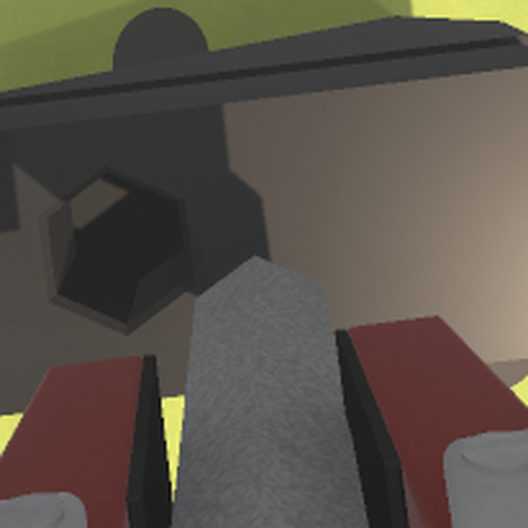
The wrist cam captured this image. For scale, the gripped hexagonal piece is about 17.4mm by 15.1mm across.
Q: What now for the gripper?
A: Swing the gripped hexagonal piece's back end 2° towards the camera, pivoting on its tip. Move the gripped hexagonal piece 19.6 mm left and 1.2 mm towards the camera. Then guide it straight in.
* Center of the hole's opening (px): [116, 250]
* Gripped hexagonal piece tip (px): [263, 327]
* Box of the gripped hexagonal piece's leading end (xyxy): [196, 258, 331, 395]
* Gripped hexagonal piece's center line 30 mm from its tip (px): [270, 472]
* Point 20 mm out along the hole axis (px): [94, 307]
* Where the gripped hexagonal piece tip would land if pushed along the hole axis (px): [262, 286]
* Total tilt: 3°
